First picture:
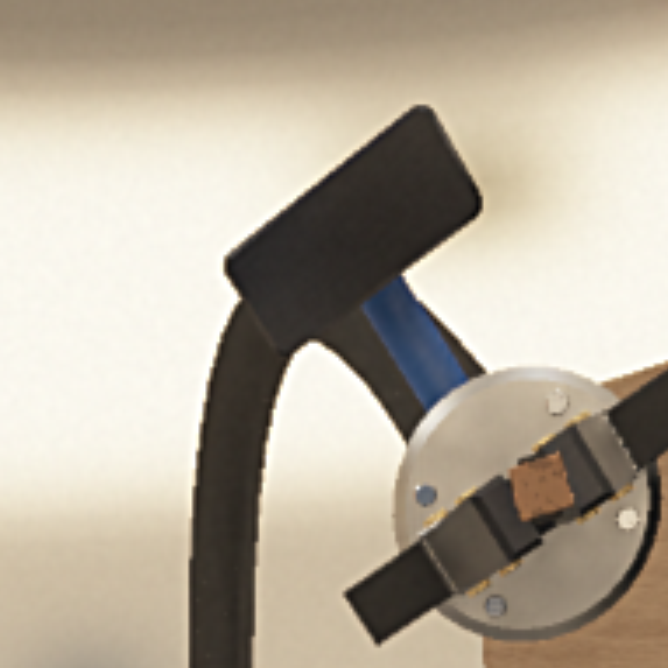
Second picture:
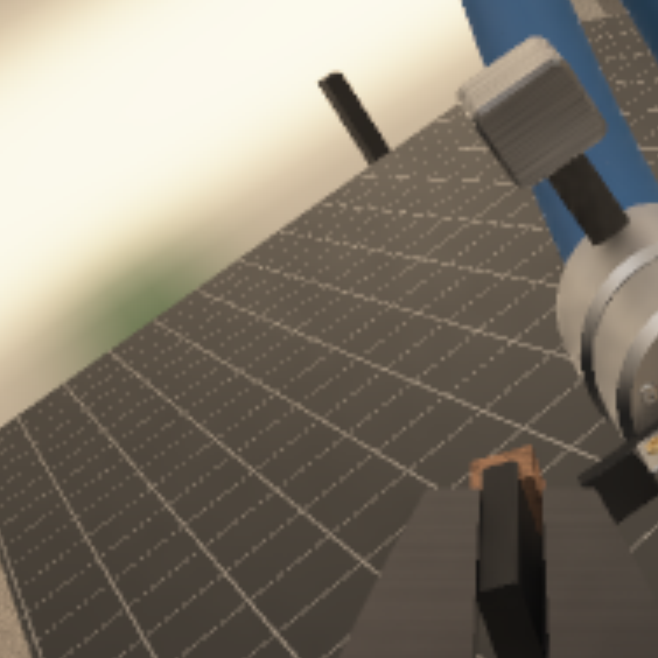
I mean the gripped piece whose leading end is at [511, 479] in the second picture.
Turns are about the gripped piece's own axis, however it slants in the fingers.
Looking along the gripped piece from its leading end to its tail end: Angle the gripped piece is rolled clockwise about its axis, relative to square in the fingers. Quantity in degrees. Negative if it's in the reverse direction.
17
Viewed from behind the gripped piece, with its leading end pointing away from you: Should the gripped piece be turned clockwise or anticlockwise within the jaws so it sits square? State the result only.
Clockwise
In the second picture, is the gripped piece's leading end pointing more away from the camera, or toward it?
Away
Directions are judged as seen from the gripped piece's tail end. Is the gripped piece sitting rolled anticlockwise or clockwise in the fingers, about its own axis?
Anticlockwise
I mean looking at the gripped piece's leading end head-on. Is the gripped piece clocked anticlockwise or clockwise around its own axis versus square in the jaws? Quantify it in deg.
17° clockwise
